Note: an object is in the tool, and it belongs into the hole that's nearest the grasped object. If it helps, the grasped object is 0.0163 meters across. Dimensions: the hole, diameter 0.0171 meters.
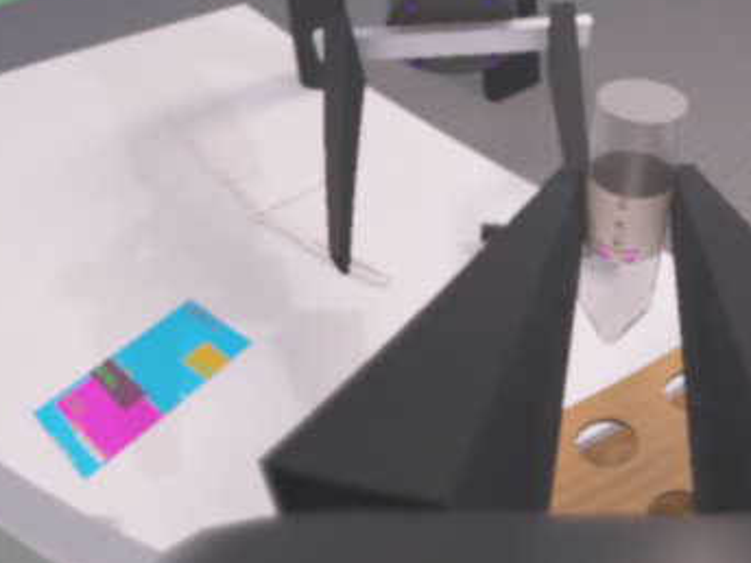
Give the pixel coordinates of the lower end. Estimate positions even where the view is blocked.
(608, 338)
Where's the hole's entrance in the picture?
(606, 441)
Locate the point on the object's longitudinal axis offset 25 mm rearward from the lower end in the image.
(620, 261)
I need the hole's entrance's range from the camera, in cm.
19.3 cm
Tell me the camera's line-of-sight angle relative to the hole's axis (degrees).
32
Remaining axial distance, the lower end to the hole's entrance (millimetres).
45 mm
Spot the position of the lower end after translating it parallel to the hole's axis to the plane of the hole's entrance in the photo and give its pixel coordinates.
(609, 437)
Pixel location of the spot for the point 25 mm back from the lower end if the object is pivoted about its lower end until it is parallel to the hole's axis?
(607, 261)
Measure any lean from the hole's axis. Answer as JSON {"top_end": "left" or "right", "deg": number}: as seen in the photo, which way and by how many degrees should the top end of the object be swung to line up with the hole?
{"top_end": "left", "deg": 6}
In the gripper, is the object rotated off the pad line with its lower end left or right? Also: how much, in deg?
6° left
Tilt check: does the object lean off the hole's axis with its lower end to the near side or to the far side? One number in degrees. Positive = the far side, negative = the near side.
0
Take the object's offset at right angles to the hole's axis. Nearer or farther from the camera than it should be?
farther
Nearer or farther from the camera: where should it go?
nearer
